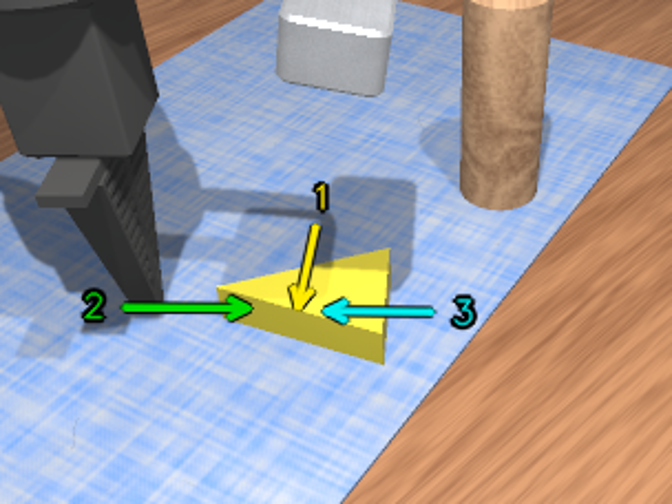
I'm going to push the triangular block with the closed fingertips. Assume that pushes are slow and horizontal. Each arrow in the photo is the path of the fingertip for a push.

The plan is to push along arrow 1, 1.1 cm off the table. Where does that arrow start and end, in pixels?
From [315, 227] to [298, 306]

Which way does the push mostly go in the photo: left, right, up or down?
down

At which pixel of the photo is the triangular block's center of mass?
[331, 304]

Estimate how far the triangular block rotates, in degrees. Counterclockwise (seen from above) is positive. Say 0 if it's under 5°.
29
